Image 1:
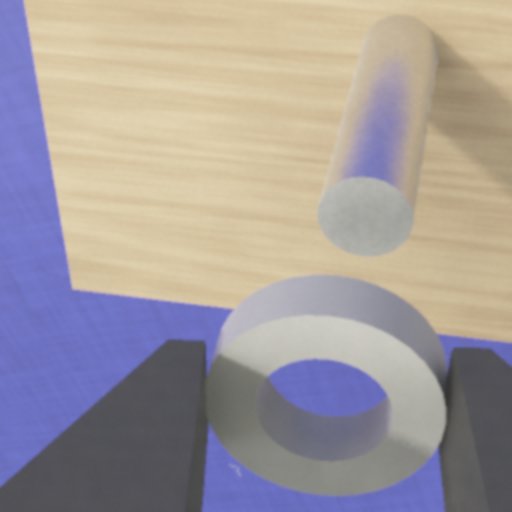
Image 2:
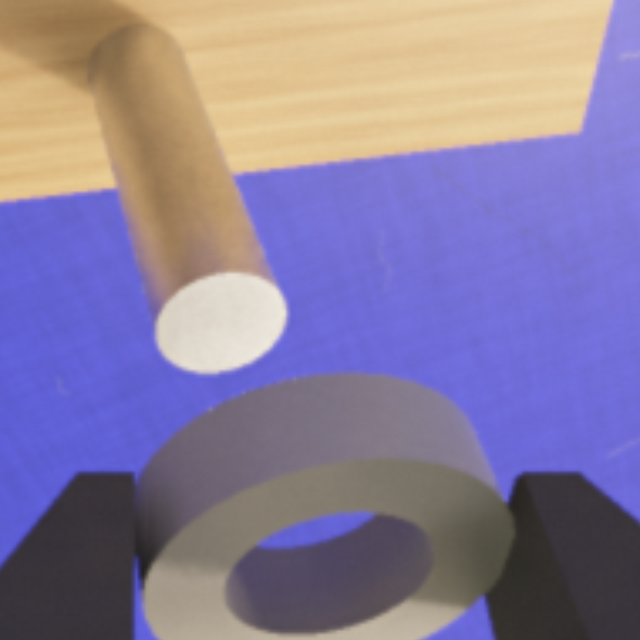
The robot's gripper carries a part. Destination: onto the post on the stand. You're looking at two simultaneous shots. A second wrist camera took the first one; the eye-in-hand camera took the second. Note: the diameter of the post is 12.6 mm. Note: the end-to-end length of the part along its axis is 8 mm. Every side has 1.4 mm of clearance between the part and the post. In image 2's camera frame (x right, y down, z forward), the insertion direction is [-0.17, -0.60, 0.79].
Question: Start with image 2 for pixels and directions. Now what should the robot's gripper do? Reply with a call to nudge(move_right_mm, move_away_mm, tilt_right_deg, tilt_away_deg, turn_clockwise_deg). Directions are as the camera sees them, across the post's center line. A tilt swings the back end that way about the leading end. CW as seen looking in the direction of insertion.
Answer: nudge(-2.1, 4.4, 3, -2, 0)
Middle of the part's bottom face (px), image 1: (330, 367)
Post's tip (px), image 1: (365, 218)
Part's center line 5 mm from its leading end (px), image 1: (326, 396)
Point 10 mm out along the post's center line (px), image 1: (355, 264)
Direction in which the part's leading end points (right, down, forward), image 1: [0.11, -0.62, 0.78]
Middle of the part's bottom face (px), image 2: (303, 488)
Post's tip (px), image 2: (221, 324)
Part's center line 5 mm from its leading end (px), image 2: (320, 545)
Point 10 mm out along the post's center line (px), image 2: (246, 401)
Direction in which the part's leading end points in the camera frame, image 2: [-0.13, -0.64, 0.76]
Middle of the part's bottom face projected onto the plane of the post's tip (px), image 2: (231, 285)
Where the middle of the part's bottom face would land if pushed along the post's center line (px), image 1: (356, 246)
